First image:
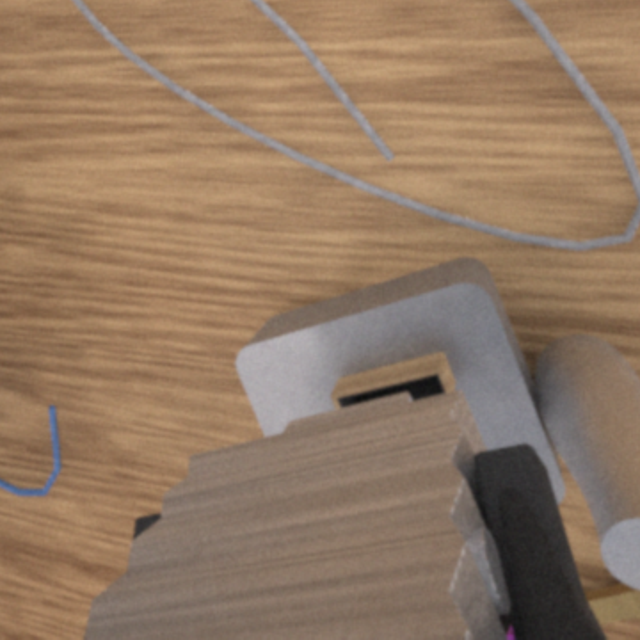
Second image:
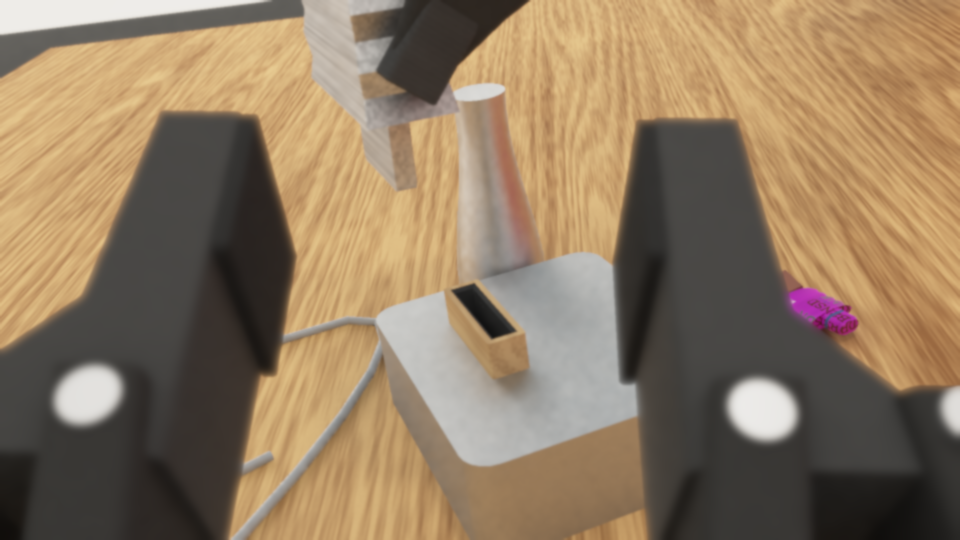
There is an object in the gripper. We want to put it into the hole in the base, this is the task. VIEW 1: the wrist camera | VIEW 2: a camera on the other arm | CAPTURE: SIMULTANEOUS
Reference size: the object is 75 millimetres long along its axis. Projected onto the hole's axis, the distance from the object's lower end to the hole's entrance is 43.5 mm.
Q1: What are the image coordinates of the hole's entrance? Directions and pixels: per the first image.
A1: (390, 397)
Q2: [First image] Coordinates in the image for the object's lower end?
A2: (351, 416)
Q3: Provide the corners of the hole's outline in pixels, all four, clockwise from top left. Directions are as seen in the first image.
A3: (340, 400), (435, 377), (442, 394), (347, 416)
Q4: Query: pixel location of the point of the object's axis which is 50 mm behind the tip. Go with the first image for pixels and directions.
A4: (299, 599)
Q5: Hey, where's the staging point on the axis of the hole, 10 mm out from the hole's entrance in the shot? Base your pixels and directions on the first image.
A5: (385, 414)
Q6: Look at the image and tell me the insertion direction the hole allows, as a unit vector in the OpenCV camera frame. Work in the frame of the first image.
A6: [0.32, -0.19, 0.93]
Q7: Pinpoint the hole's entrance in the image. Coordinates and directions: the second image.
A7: (482, 309)
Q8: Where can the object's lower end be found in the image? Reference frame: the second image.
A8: (390, 173)
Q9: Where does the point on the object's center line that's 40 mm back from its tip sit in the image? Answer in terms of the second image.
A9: (367, 11)
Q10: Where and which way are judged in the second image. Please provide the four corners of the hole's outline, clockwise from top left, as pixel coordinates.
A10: (454, 290), (472, 285), (512, 331), (493, 337)
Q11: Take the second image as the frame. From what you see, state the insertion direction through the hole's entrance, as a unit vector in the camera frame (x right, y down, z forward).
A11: [0.13, 0.88, 0.45]
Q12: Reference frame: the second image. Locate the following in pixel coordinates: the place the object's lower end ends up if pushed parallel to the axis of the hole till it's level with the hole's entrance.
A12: (417, 322)
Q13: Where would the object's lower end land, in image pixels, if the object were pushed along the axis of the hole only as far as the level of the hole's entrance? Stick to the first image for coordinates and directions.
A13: (380, 340)
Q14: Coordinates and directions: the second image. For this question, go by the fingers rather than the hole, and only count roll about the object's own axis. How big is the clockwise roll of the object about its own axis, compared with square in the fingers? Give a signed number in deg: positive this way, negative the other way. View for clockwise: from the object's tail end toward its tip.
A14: 0.0
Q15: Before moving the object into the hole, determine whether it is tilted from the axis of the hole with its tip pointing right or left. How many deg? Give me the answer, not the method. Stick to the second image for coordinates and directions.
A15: left, 2.0°
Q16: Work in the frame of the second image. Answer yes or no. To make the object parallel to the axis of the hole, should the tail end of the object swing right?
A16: no
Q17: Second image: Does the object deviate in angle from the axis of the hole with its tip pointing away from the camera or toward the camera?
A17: toward
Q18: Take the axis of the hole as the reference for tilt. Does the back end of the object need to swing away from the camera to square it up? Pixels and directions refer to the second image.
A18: No
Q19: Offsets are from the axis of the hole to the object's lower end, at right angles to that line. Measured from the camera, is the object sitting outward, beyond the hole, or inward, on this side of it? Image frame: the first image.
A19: Inward
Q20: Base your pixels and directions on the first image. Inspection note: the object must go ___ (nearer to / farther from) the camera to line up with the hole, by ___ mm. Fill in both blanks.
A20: Farther from, 16 mm
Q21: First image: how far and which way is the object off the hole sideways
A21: 8 mm left
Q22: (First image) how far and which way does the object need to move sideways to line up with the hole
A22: 8 mm right
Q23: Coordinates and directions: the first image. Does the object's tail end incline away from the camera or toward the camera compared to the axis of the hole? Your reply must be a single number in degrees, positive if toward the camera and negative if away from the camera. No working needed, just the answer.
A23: -1.1
